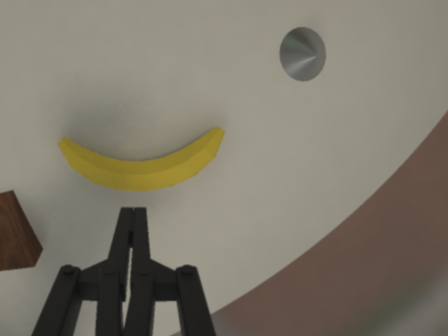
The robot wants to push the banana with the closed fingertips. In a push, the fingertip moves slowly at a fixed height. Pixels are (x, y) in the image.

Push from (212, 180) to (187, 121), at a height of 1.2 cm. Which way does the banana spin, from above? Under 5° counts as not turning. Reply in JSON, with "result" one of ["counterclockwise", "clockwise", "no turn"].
{"result": "counterclockwise"}
